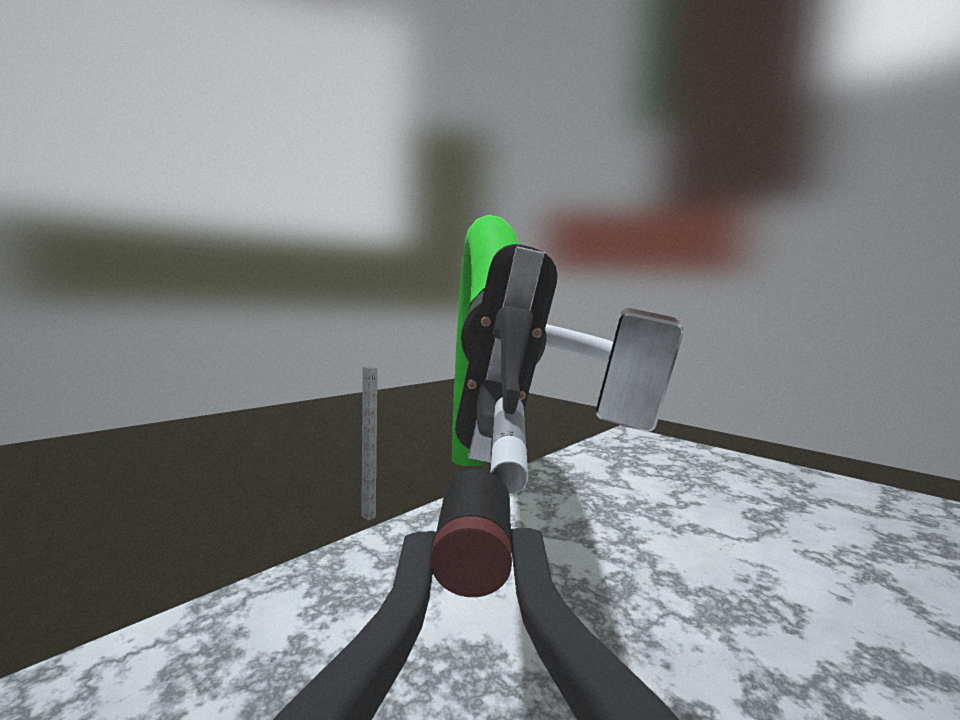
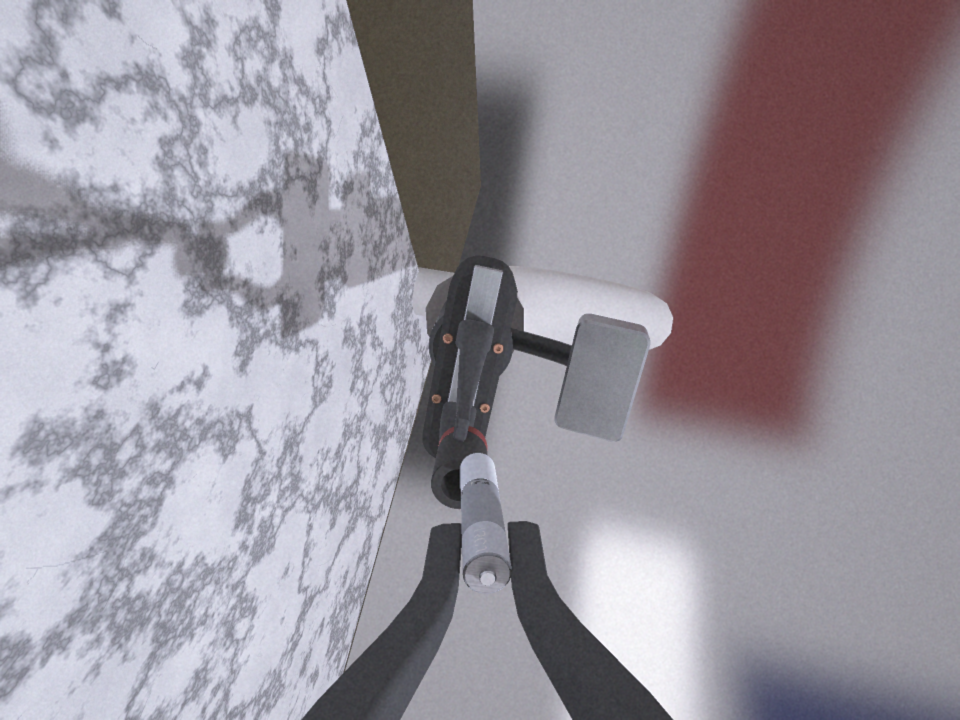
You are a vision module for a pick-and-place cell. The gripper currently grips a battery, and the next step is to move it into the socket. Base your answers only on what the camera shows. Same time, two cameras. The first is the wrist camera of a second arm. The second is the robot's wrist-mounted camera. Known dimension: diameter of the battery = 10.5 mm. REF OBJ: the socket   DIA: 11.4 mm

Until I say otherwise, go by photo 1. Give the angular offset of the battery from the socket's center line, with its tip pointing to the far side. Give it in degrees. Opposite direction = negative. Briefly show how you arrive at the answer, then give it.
Tip at (509, 478)
30 mm back along its center line: (509, 426)
If it were straight, that would be at (507, 431)
The difference has a component of 5.4 px to the near side
At about 2.72 px/mm, that's 5.4 / 2.72 = 2.0 mm
Its rear end leans asin(2.0 / 30) = 4° that way, so its tip points to the far side
Final answer: 4

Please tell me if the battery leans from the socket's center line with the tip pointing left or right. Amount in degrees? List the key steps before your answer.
Tip at (509, 478)
30 mm back along its center line: (509, 426)
If it were straight, that would be at (507, 431)
The difference has a component of 1.2 px right
At about 2.95 px/mm, that's 1.2 / 2.95 = 0.4 mm
Its rear end leans asin(0.4 / 30) = 1° that way, so its tip points left
Final answer: 1 deg left

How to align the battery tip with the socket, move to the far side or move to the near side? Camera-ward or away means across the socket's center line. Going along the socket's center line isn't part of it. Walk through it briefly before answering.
Photo 1: tip at (509, 478), socket at (476, 498)
Photo 2: tip at (477, 467), socket at (459, 485)
Let g be the gap along the axis, d the offset away from photo 1's camera, and s the offset to the right in photo 1
s ≈ 8.6 mm
In photo 1 it looks 6.0 mm out along the axis: 0.54 g - 0.84 d + 0.05 s = 6.0
In photo 2 it looks 5.0 mm across the axis (right is positive): -1.0 d + 0.04 s = 5.0
Solving: g = 3.1 mm, d = -4.7 mm
Final answer: Far side
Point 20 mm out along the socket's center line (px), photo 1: (480, 462)
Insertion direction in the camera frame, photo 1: [-0.04, 0.25, -0.97]
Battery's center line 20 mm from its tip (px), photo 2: (481, 507)
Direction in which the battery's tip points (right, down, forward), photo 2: [-0.06, -0.26, 0.96]
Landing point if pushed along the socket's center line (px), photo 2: (477, 463)
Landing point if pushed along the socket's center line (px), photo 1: (509, 484)
